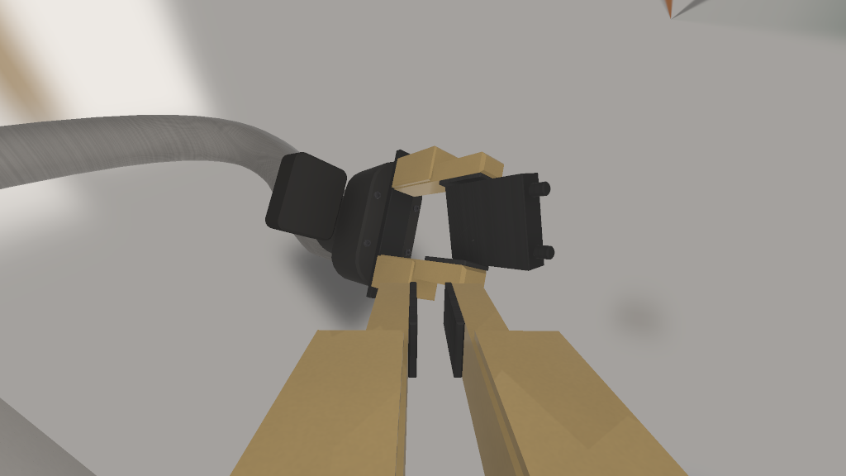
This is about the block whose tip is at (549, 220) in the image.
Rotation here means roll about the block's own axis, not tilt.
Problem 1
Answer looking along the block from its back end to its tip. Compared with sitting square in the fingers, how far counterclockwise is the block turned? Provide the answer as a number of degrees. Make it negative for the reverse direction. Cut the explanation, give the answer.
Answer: -21
